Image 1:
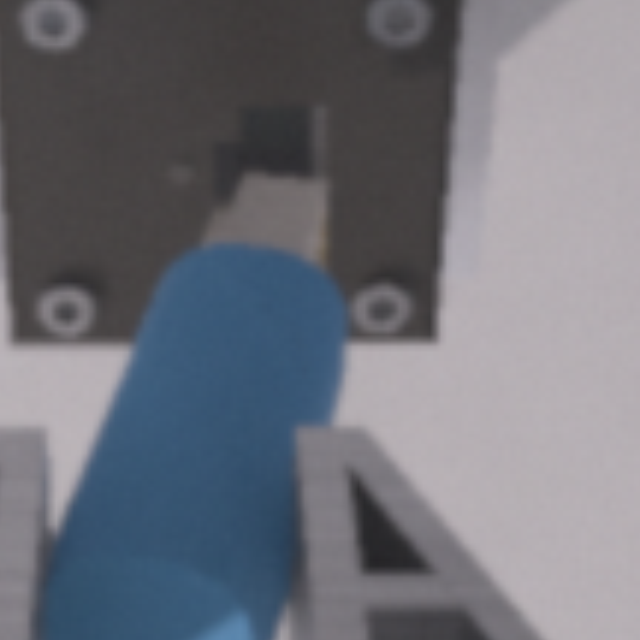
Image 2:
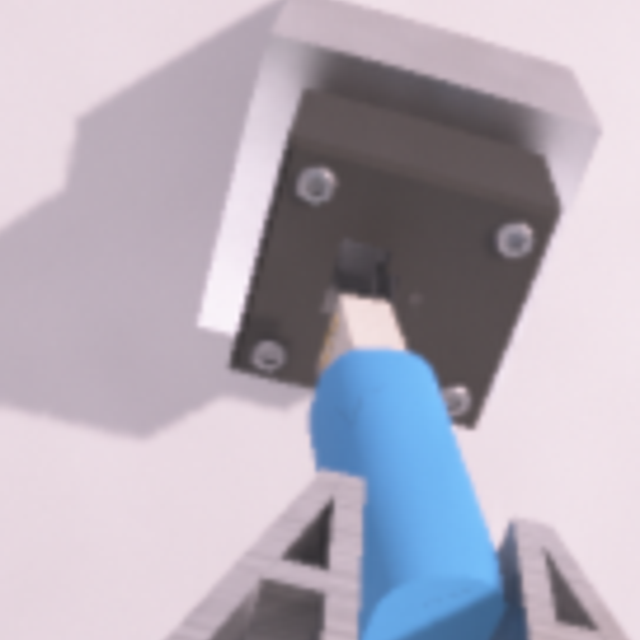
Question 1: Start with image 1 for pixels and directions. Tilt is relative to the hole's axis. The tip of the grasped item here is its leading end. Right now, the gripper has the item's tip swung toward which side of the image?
Right
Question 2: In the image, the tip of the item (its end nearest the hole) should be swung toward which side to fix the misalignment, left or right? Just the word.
left
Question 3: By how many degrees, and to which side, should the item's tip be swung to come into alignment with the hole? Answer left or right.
12 degrees, left
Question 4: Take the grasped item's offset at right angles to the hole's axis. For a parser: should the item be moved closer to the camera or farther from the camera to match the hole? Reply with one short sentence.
It should be moved farther from the camera.
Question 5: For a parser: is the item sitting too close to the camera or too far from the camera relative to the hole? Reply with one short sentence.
It is too close to the camera.
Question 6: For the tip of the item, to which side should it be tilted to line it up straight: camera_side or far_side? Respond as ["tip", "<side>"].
["tip", "camera_side"]
